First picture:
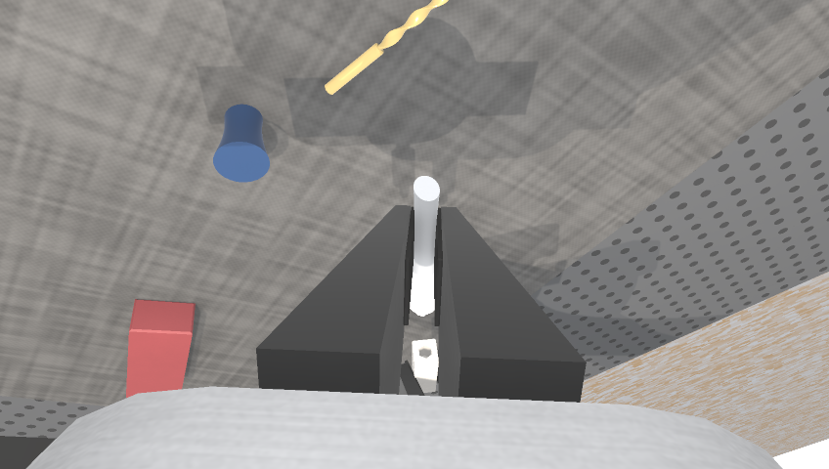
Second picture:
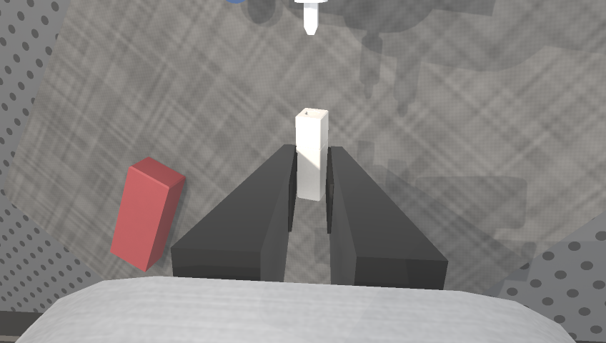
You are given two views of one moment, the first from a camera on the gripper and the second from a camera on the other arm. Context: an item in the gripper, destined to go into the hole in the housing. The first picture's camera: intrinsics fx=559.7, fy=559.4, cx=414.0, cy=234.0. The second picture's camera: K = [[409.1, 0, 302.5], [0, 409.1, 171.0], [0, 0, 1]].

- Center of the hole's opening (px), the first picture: [425, 351]
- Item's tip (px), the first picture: [421, 313]
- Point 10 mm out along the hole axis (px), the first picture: [425, 340]
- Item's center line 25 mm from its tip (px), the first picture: [423, 277]
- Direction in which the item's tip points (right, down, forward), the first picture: [-0.01, 0.57, 0.82]
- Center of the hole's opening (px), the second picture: [312, 113]
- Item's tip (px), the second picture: [311, 34]
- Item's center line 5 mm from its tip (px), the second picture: [311, 18]
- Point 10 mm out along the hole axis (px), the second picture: [312, 86]
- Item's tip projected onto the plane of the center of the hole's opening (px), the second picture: [311, 109]
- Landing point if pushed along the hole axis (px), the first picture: [420, 344]
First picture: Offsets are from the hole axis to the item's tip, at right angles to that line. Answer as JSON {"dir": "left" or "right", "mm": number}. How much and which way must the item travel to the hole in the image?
{"dir": "right", "mm": 2.0}
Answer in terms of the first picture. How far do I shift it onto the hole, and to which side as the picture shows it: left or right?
2.0 mm to the right
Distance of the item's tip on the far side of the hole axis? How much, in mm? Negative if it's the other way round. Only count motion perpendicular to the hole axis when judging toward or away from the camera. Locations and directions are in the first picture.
3.0
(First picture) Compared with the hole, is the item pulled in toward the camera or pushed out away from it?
Pushed out
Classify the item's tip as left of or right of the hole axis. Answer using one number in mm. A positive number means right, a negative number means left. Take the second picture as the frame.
-0.3
